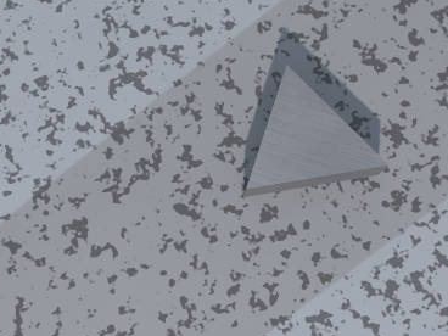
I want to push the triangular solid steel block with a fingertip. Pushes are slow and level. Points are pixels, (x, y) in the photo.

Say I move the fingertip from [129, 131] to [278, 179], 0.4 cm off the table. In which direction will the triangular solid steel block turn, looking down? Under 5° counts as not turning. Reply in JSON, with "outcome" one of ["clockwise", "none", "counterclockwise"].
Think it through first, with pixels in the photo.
In the photo, it goes mostly right.
The center of mass is at [303, 144].
The push's line passes below the center of mass.
Pushing right, below the center of mass, turns it counterclockwise.
Answer: {"outcome": "counterclockwise"}
